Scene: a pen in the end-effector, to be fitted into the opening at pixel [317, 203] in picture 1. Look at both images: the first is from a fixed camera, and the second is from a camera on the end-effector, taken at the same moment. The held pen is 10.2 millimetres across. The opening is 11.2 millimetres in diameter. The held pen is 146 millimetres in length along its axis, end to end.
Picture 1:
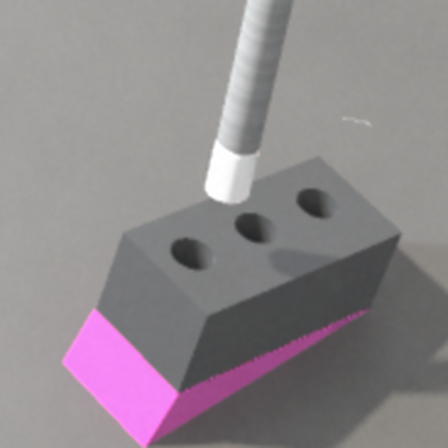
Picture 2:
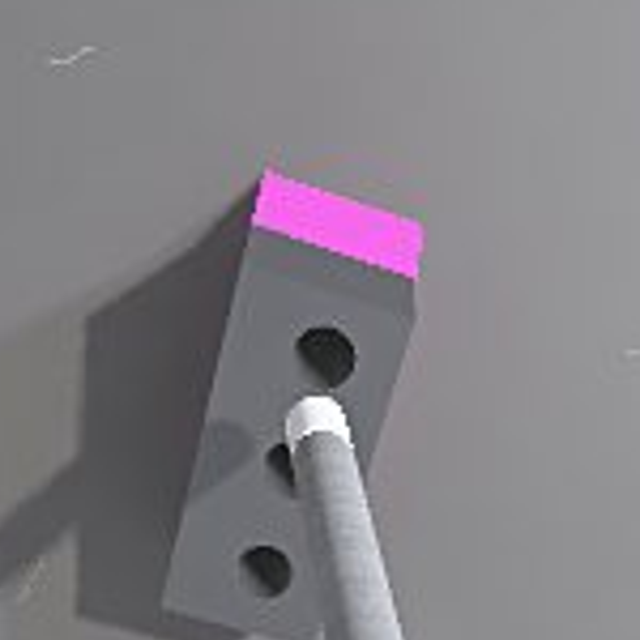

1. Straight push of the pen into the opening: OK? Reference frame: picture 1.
Not yet. Tilt the pen's back end 6.7° to the right and 4.3° toward the viewer, pivoting on its leading end. Move the pen 21.2 mm to the right and 31.3 mm away from the viewer. Then slide it straight in.
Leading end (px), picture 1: (227, 193)
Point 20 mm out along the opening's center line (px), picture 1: (341, 143)
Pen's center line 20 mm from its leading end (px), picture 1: (242, 124)
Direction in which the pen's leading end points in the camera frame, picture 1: [-0.15, 0.84, 0.52]
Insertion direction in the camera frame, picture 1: [-0.24, 0.77, 0.59]
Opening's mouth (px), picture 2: (264, 572)
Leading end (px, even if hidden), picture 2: (315, 423)
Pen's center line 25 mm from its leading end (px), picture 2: (329, 487)
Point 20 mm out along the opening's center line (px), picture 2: (256, 620)
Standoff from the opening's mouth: 16.9 mm
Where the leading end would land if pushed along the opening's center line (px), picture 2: (319, 389)
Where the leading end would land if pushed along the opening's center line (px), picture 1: (207, 245)
